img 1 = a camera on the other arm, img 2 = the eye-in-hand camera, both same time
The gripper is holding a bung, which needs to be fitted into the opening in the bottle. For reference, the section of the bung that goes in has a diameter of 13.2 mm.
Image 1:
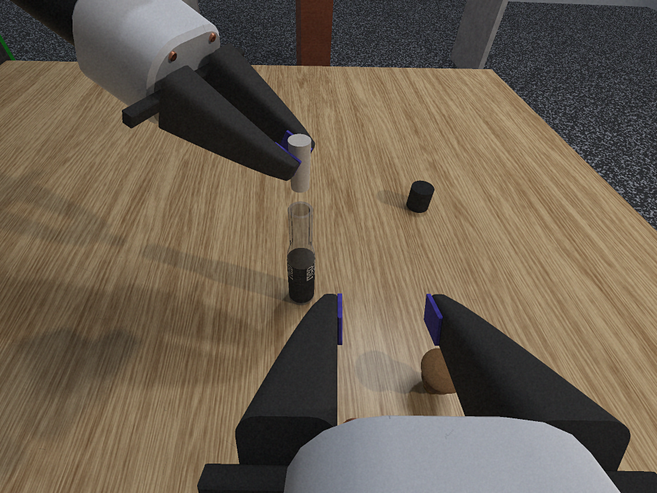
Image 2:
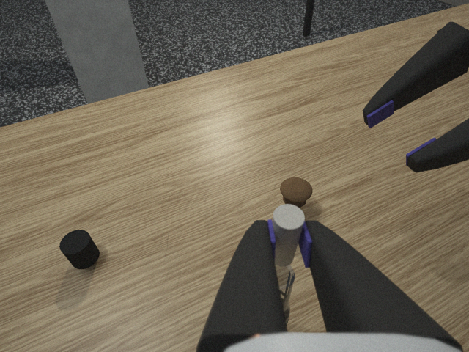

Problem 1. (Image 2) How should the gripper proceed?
It's lined up and straight, so slide it straight in.
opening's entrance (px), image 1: (300, 209)
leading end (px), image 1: (300, 187)
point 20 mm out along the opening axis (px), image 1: (300, 187)
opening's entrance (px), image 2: (278, 274)
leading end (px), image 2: (282, 256)
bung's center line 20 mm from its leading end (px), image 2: (285, 234)
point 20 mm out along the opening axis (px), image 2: (281, 256)
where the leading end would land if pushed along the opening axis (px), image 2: (278, 274)
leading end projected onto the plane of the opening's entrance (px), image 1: (300, 209)
